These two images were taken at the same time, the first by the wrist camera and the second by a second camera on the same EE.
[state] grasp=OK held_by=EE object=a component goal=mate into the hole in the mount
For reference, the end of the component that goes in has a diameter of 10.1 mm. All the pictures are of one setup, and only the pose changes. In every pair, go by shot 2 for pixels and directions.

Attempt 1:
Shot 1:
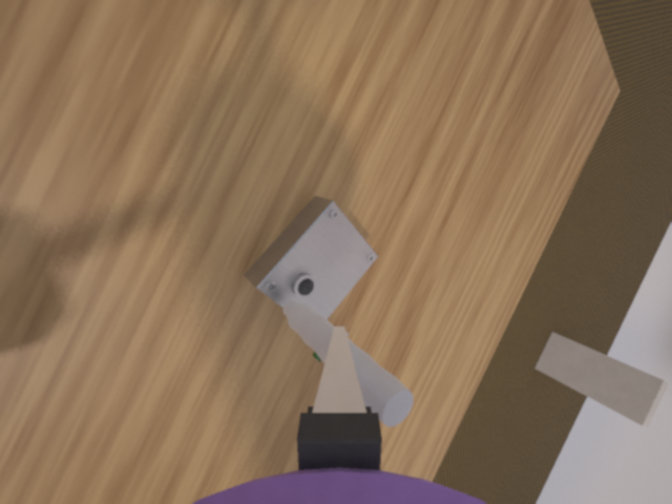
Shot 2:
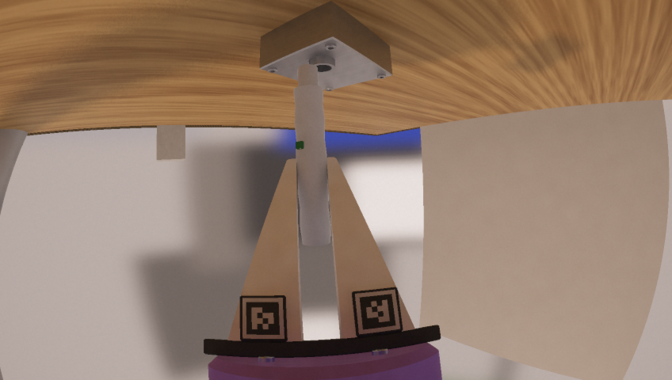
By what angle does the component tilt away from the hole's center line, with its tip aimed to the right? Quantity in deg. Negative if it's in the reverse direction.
-1

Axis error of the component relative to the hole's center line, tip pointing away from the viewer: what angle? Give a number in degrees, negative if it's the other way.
1
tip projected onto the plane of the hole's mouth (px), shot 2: (307, 60)

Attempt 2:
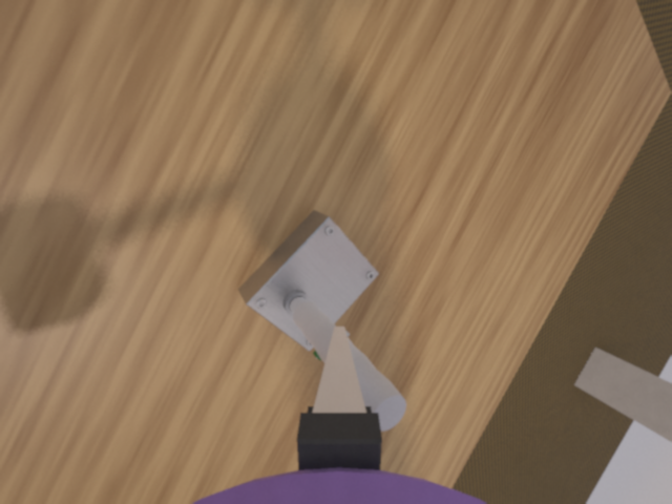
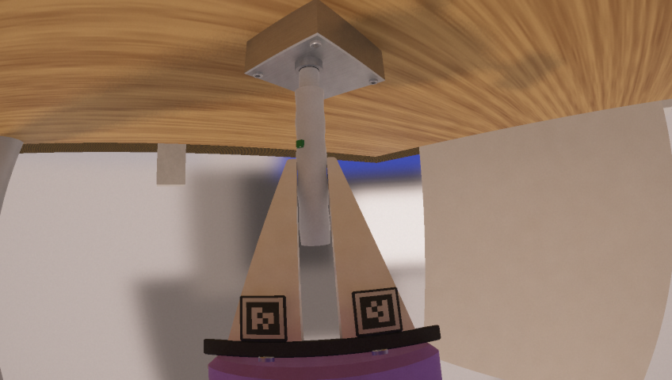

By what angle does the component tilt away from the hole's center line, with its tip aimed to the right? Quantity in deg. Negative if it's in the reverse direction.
0

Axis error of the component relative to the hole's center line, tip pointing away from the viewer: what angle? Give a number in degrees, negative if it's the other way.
0
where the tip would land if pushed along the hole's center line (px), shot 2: (308, 70)

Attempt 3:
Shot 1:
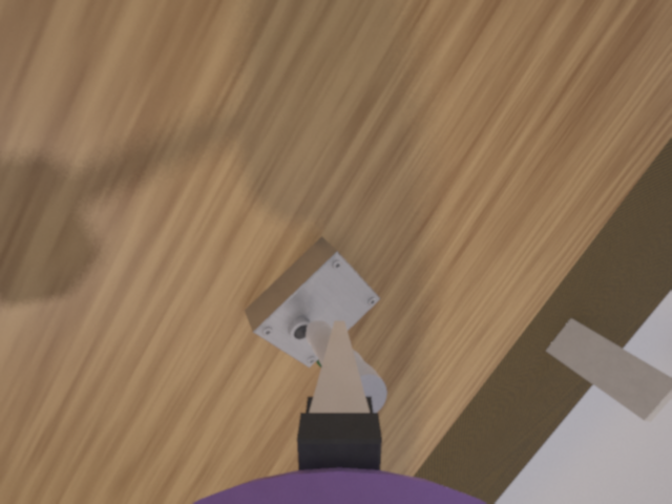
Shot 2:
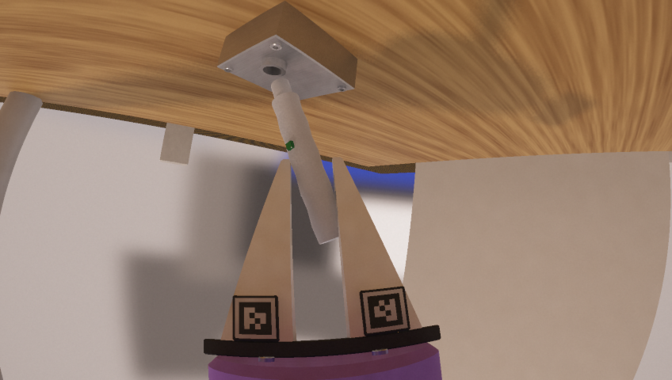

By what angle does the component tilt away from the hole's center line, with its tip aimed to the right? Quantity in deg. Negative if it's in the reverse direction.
-22

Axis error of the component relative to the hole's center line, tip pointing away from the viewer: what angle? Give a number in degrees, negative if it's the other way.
17
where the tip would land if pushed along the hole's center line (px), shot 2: (281, 76)

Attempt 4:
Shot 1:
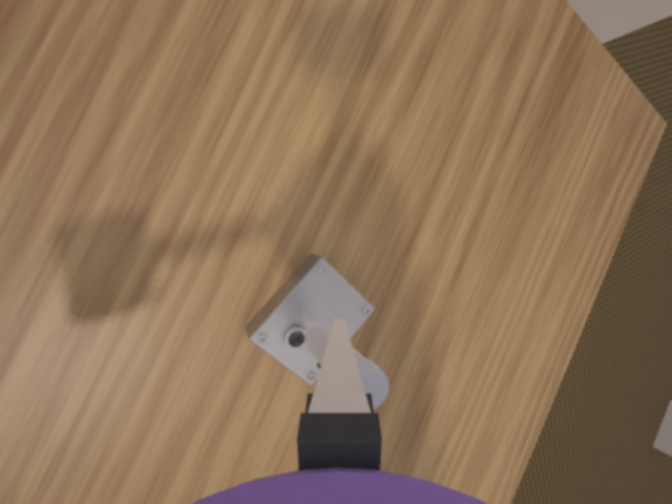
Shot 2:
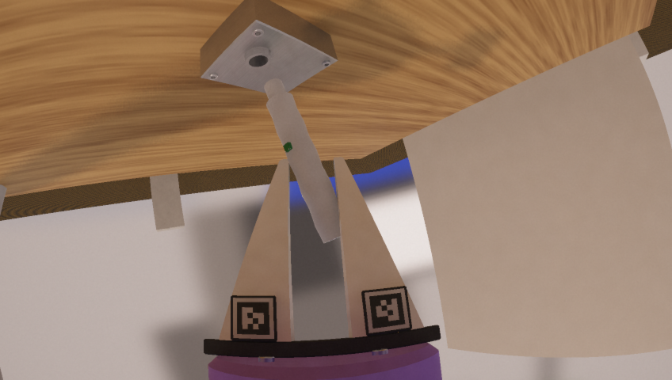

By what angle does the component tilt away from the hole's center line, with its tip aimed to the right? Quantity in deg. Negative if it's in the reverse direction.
-10

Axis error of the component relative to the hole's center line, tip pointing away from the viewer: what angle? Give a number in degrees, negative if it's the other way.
5
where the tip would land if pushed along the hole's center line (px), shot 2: (269, 66)

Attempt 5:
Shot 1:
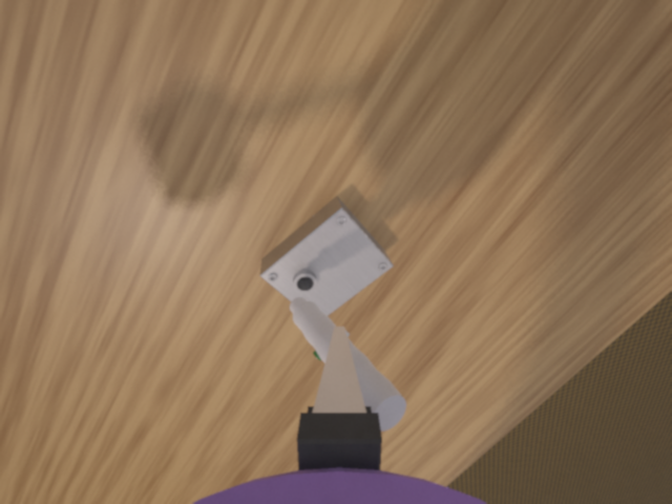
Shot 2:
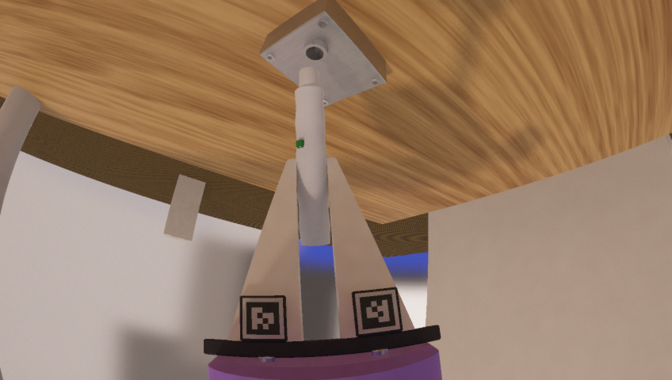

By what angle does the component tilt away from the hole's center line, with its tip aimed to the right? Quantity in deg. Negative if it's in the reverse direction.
-12

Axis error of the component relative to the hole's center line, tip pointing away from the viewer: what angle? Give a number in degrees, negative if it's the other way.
-17
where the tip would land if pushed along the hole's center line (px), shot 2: (314, 47)

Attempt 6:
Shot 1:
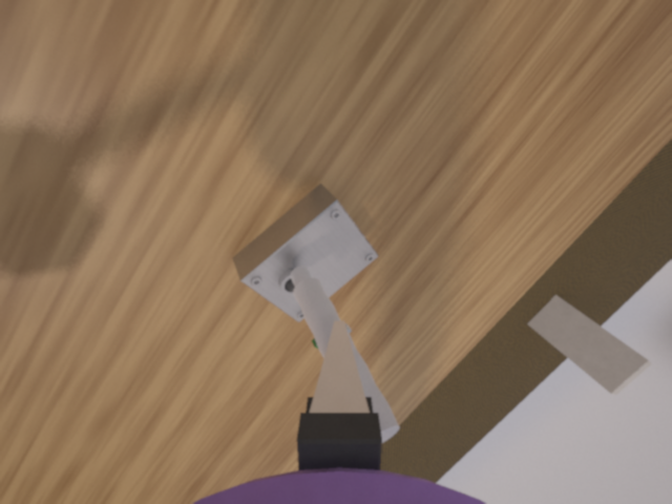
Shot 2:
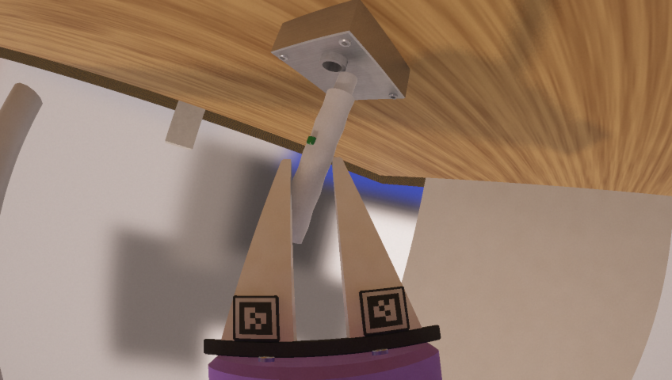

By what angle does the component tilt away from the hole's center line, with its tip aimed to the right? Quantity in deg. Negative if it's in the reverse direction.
6
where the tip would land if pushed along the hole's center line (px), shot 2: (349, 72)
